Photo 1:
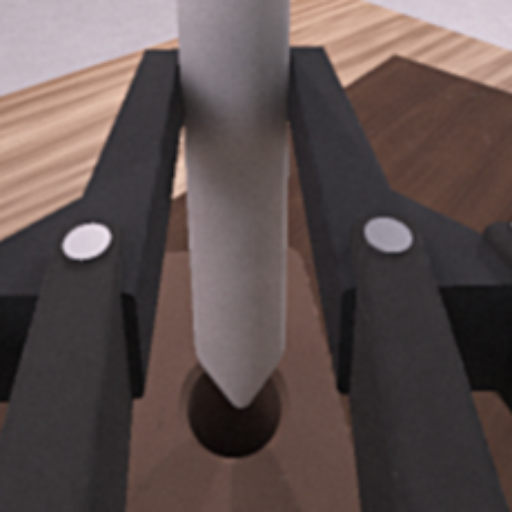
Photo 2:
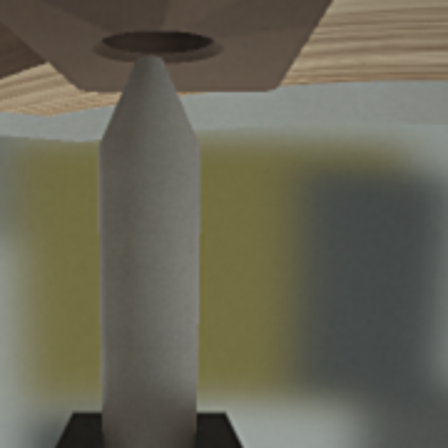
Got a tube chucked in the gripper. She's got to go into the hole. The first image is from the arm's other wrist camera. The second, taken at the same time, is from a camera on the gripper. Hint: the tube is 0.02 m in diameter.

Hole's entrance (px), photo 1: (234, 400)
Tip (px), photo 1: (241, 395)
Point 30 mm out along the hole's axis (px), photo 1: (231, 302)
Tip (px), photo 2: (149, 59)
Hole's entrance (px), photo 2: (157, 48)
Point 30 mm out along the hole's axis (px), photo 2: (157, 193)
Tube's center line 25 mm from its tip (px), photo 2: (149, 180)
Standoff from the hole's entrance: 2.5 mm
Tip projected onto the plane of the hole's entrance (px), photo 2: (149, 47)
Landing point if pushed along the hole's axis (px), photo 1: (241, 403)

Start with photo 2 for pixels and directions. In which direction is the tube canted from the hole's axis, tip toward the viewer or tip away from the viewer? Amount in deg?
0 degrees
